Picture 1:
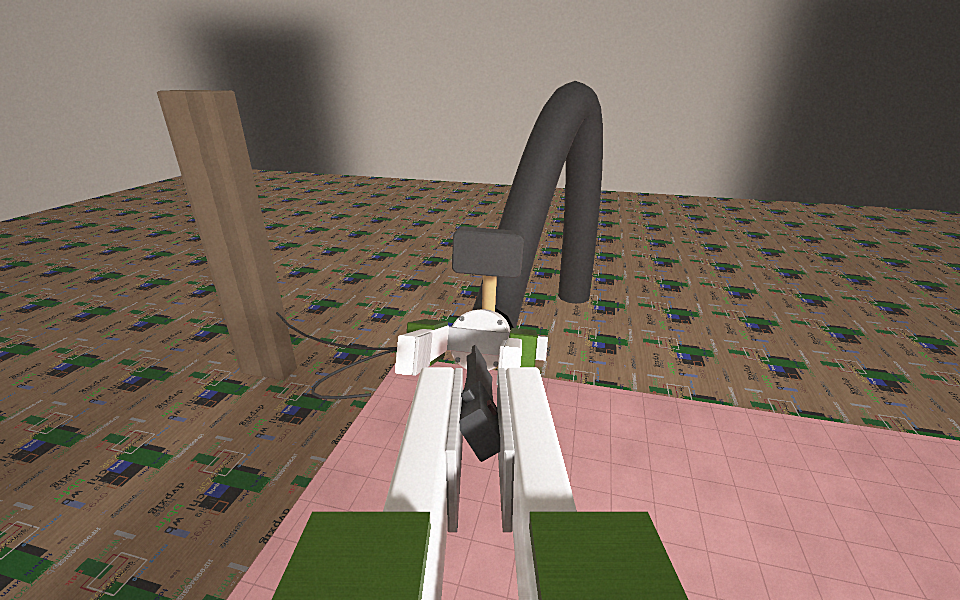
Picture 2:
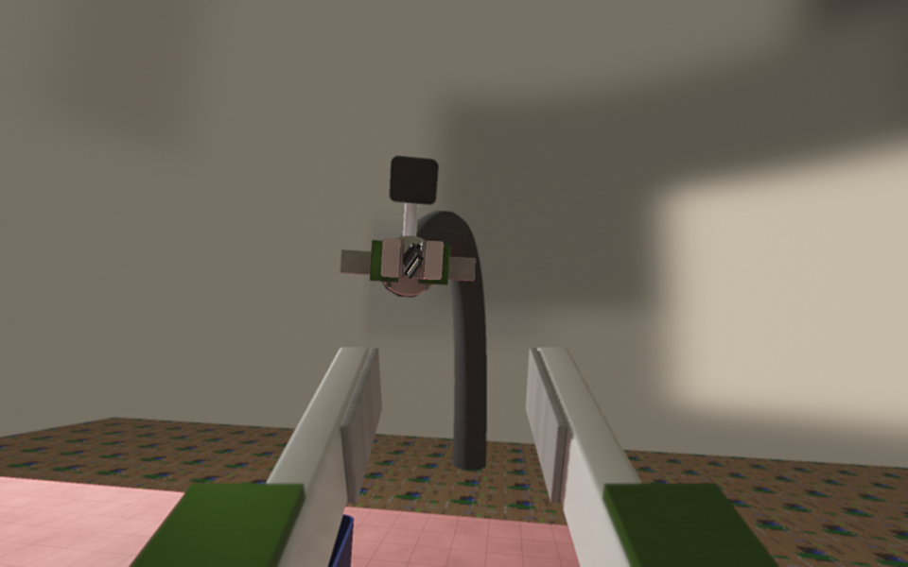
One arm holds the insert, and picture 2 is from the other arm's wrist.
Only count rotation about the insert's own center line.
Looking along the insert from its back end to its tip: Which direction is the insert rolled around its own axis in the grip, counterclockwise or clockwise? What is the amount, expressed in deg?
counterclockwise, 31°
